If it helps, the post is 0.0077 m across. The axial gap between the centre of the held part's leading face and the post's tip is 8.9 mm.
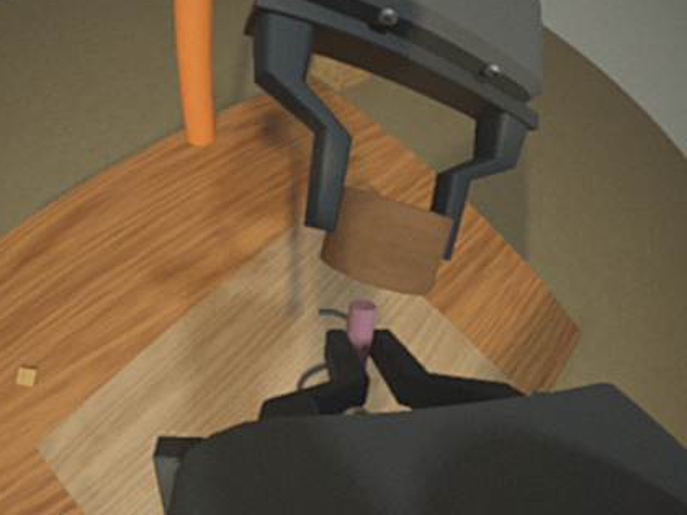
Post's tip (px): (363, 305)
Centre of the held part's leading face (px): (375, 272)
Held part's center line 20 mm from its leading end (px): (396, 201)
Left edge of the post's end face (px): (349, 303)
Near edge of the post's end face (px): (362, 310)
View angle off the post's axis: 67 degrees
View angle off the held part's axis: 79 degrees
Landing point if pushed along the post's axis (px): (371, 302)

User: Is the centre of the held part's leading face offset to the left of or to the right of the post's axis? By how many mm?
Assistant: Right, 2.2 mm

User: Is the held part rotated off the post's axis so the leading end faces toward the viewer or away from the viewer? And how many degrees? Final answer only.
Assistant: Toward, 6 degrees

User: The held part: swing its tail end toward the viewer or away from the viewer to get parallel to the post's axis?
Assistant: Toward

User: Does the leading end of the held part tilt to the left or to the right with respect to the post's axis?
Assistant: Left

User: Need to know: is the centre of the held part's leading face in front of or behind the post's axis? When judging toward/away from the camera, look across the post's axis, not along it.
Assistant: Behind
